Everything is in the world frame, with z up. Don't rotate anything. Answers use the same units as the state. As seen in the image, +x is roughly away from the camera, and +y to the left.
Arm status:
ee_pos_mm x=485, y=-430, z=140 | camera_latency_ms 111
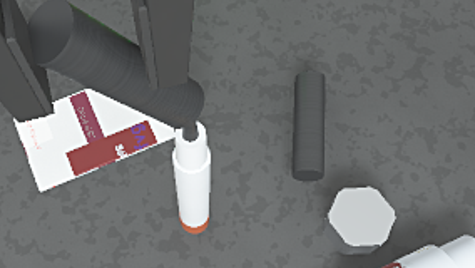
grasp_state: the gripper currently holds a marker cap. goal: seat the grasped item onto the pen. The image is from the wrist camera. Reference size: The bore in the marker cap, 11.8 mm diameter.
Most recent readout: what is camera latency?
111 ms
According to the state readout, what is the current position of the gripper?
x=485, y=-430, z=140
